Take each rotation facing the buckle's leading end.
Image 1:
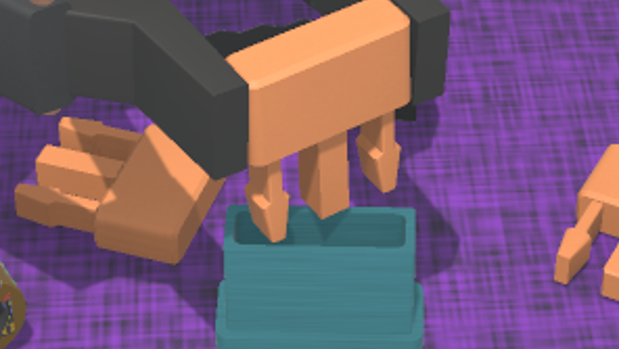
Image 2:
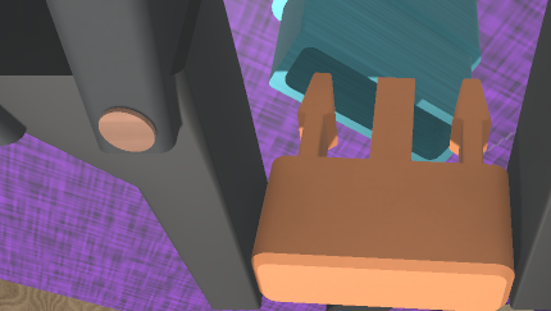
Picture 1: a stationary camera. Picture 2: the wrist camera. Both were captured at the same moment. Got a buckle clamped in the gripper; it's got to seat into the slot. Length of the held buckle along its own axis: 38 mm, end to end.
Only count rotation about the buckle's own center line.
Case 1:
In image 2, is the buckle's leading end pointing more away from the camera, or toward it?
away

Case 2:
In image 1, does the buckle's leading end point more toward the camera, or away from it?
away
